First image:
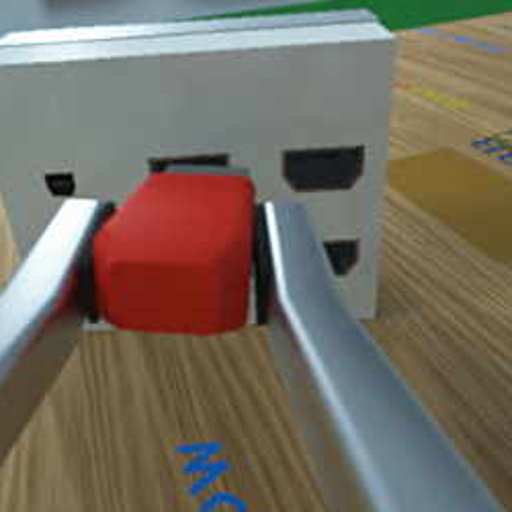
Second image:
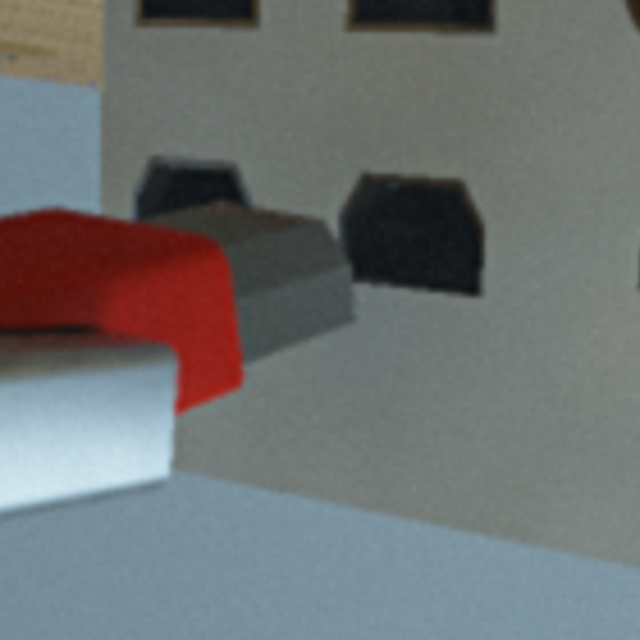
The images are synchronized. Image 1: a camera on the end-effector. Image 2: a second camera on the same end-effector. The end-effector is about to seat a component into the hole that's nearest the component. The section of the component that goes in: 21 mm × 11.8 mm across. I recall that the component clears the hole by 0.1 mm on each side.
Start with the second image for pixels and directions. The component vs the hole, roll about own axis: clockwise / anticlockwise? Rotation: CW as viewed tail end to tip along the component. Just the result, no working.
clockwise

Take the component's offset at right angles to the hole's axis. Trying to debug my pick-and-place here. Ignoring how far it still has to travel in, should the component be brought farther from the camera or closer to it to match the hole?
Closer

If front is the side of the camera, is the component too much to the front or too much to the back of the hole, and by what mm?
Too much to the back, 6.7 mm.

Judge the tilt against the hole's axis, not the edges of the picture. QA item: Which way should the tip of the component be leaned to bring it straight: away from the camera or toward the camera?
The tip should be leaned 3° toward the camera.

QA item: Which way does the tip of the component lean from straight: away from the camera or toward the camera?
The tip leans 3° away from the camera.

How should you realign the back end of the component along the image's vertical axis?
Tilt it up

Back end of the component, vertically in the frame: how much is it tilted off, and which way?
14°, down

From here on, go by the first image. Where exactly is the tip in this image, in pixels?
(209, 187)

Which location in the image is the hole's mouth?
(190, 177)

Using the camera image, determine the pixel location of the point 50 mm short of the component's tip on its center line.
(174, 272)

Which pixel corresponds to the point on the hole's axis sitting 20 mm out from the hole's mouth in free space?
(184, 215)

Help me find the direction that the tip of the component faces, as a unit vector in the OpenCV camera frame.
[0.08, -0.19, 0.98]

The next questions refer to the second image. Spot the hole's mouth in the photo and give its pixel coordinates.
(409, 232)

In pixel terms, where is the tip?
(280, 258)

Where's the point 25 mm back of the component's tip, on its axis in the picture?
(79, 317)

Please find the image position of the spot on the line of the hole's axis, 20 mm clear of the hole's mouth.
(276, 224)

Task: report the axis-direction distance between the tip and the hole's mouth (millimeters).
13.7 mm

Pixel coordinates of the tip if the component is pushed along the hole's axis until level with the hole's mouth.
(369, 261)

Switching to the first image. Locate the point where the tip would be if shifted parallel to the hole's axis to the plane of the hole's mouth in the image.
(211, 163)
